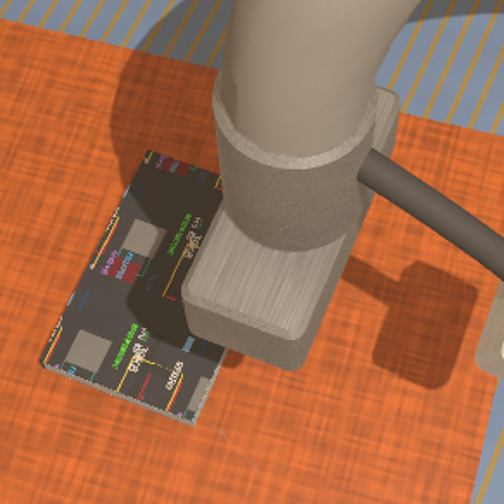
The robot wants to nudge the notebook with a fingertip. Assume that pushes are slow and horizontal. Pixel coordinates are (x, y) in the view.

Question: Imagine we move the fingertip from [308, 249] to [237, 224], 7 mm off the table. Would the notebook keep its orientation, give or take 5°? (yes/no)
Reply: no
